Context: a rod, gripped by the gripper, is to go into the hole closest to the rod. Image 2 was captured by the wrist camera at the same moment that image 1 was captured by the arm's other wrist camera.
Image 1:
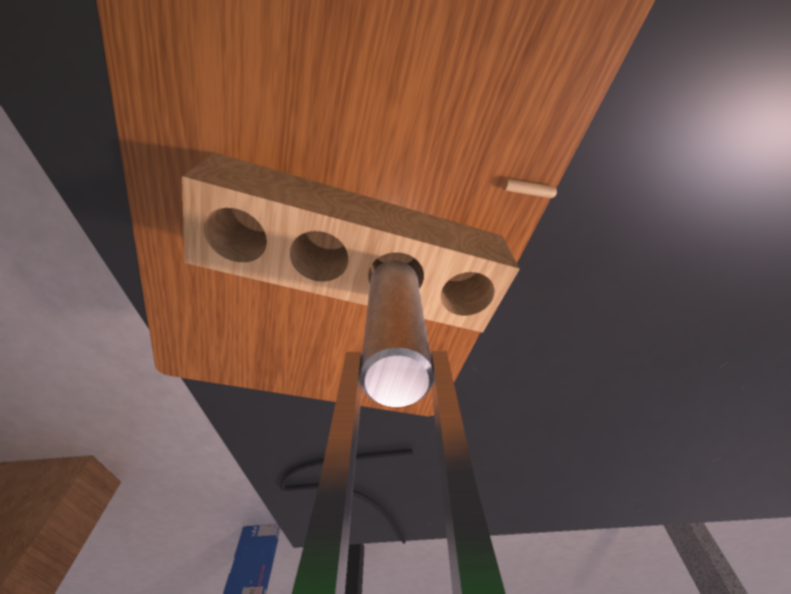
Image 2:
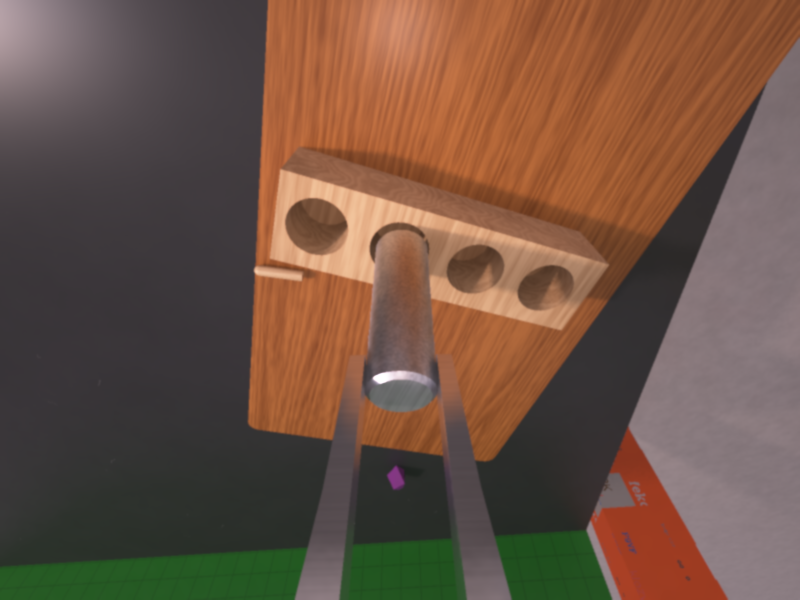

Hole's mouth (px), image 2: x=399, y=249
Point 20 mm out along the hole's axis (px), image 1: x=396, y=297
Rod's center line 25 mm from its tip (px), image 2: x=401, y=280
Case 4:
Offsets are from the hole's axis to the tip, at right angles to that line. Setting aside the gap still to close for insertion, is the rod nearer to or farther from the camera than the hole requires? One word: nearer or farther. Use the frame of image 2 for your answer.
nearer
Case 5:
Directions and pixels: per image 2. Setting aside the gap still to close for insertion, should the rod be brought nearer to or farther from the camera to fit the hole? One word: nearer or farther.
farther
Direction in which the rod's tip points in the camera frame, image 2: [0.00, -0.71, 0.71]
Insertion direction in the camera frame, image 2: [-0.02, -0.58, 0.81]
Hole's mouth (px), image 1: x=396, y=276
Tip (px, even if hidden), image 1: x=394, y=281
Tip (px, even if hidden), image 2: x=401, y=248
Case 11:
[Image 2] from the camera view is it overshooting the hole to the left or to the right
to the right
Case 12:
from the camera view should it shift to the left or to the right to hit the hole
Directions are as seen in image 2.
to the left
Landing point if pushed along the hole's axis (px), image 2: x=401, y=247
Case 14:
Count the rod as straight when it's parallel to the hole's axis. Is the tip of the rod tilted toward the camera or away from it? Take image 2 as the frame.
toward
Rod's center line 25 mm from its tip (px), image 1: x=394, y=301
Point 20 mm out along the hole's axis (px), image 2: x=399, y=269
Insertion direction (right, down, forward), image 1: [-0.02, -0.58, 0.81]
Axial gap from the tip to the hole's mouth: 2.1 mm
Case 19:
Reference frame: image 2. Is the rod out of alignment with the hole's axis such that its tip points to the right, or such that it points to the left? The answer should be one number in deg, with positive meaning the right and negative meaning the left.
+1
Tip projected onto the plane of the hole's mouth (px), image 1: x=394, y=279
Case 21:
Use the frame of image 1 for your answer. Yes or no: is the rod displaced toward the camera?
No
